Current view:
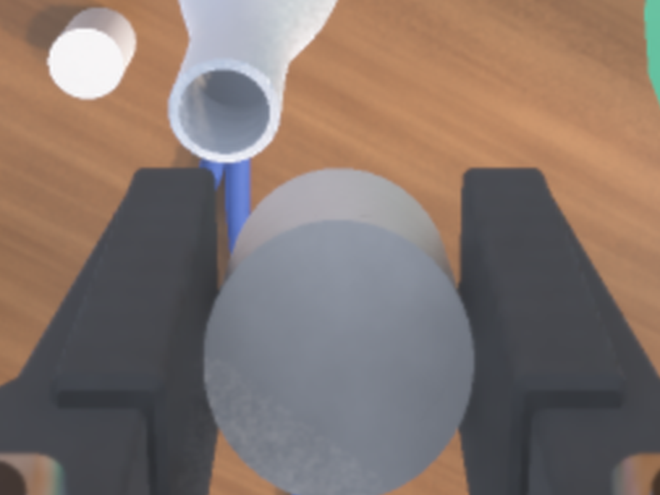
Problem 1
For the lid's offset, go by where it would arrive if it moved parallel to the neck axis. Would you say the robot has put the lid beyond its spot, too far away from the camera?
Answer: No
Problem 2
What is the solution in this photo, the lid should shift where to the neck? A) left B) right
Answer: A
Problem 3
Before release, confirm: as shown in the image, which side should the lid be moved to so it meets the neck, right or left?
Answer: Left
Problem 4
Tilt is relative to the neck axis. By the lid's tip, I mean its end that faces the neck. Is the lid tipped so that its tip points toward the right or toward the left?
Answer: Its tip points toward the right.
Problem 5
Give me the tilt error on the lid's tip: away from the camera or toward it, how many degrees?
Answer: Away from the camera, 16°
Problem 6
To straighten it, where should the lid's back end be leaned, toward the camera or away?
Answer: It should be leaned away from the camera.
